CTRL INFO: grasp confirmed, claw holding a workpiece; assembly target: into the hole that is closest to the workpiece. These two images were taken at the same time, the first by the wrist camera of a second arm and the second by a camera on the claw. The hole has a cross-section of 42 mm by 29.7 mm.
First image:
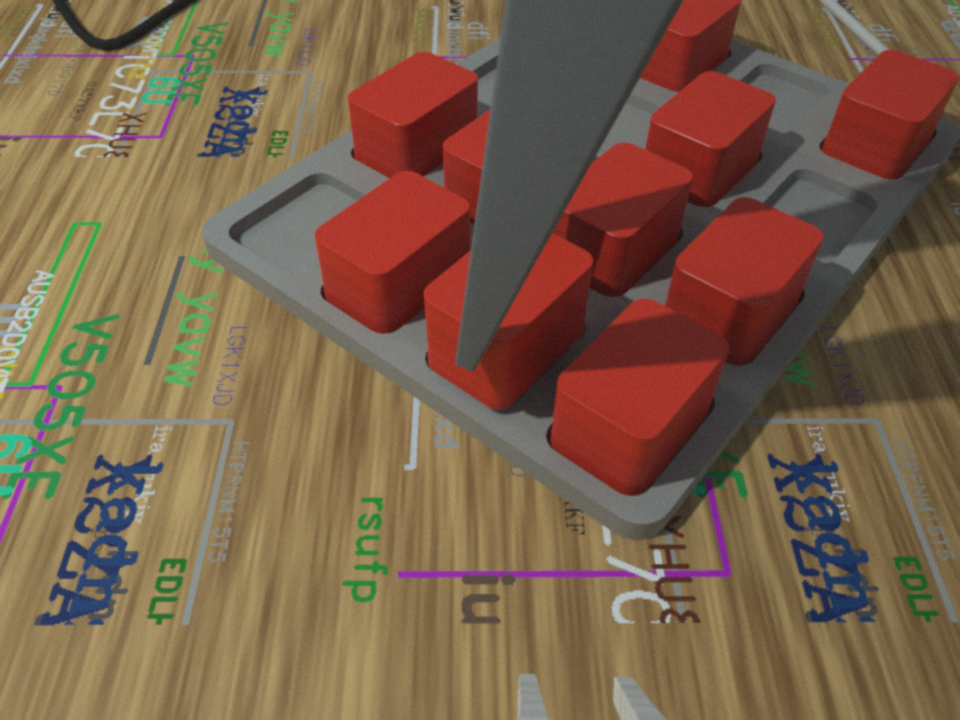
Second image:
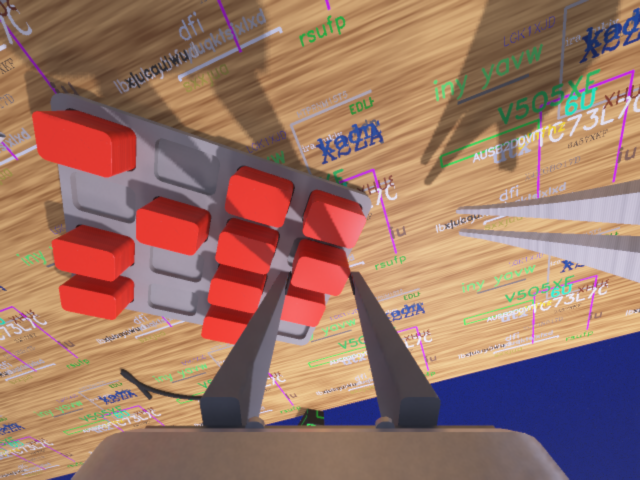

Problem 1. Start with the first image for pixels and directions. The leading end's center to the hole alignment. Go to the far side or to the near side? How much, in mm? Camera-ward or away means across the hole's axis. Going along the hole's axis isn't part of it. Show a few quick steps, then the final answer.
The first image: leading end at (507, 345), hole at (506, 342)
The second image: leading end at (319, 258), hole at (314, 257)
Let g be the gap along the axis, d the offset away from the first image's camera, and s the offset to the right in the first image
s ≈ 0.2 mm
In the first image it looks -1.0 mm out along the axis: 0.67 g + 0.74 d = -1.0
In the second image it looks 3.6 mm across the axis (right is positive): -0.96 d - 0.28 s = 3.6
Solving: g = 2.7 mm, d = -3.8 mm
Final answer: far side, 3.8 mm
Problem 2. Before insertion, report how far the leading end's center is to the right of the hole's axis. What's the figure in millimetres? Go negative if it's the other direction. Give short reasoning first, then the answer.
Leading end at (507, 345), hole at (506, 342)
Gap along the axis ≈ 2.8 mm
Pushed straight in, it lands at (506, 352)
Its miss has a component of 0.5 px right
Scale that way ≈ 3.62 px/mm
Offset = 0.5 / 3.62 = 0.1 mm
Final answer: 0.1
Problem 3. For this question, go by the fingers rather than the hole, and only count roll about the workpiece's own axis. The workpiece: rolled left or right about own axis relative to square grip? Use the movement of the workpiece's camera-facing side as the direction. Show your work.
Across its leading end, its midline runs from (468, 322) to (547, 370)
Square in the fingers, that would run from (460, 332) to (555, 358)
So it's rolled about 19° left
Final answer: left
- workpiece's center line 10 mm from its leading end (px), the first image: (508, 320)
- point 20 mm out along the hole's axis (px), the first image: (509, 290)
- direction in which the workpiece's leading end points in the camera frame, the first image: [0.00, 0.65, 0.76]
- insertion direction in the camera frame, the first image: [-0.01, 0.65, 0.76]
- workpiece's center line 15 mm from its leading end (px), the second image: (319, 268)
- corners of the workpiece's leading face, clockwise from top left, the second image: (301, 237), (347, 250), (335, 276), (291, 265)
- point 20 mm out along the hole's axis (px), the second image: (315, 271)
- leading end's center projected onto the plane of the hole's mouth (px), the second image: (319, 256)
